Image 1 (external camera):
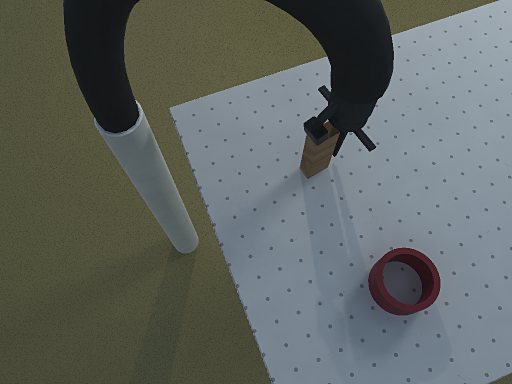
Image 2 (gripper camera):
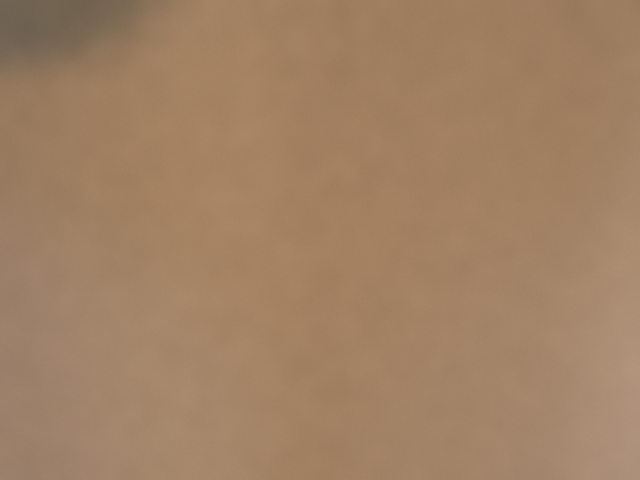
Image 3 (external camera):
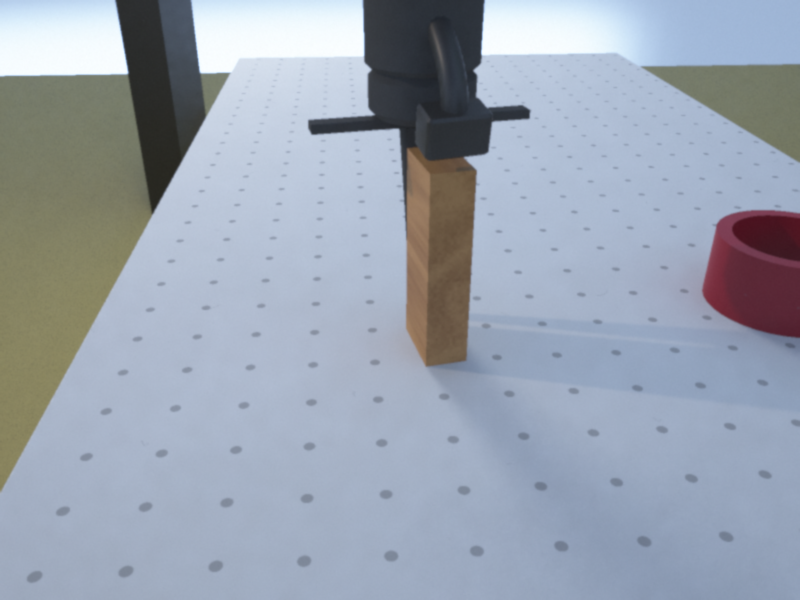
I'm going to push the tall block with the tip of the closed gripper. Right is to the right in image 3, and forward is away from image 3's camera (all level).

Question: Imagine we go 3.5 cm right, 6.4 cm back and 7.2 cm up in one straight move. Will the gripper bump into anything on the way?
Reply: Yes
